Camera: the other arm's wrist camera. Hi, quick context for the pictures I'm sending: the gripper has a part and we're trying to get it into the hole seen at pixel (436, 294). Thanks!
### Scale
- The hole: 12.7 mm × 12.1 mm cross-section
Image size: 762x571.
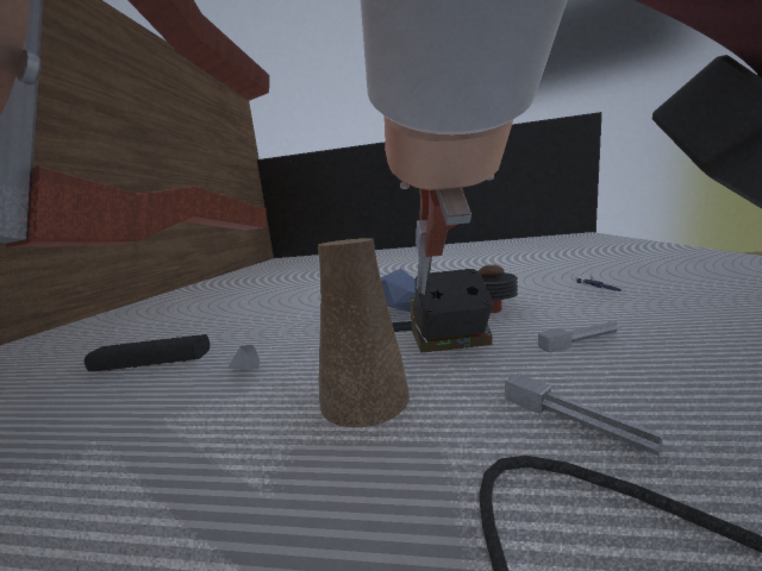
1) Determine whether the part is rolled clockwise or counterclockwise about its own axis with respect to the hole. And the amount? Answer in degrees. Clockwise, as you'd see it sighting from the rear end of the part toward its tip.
Unclear from this view: somewhere between 12 degrees clockwise and 22 degrees counterclockwise. I'd look again from closer, or from another side.
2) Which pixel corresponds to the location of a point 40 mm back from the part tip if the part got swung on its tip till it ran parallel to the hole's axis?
(423, 254)
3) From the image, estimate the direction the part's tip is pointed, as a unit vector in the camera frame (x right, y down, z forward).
[0.05, 0.56, 0.83]
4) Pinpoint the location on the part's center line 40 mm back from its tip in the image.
(425, 261)
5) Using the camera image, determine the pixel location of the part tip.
(421, 290)
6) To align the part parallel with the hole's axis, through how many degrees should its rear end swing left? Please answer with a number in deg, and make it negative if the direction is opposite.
+2
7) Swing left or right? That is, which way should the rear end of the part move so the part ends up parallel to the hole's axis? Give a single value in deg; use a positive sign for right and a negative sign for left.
-2
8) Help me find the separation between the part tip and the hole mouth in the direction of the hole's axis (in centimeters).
0.7 cm
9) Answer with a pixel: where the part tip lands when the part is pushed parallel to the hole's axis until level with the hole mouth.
(421, 296)
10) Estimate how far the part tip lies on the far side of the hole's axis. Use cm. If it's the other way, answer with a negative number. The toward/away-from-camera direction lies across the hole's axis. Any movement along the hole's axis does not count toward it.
-0.3
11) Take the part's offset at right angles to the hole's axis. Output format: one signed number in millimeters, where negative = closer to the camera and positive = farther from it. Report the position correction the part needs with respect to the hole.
3
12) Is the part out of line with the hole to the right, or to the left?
left
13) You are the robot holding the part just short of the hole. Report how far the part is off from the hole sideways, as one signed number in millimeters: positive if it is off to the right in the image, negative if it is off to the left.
-13 mm
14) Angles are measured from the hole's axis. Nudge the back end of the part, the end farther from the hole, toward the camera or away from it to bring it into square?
Away from it
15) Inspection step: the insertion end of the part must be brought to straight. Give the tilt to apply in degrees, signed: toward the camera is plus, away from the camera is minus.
10°
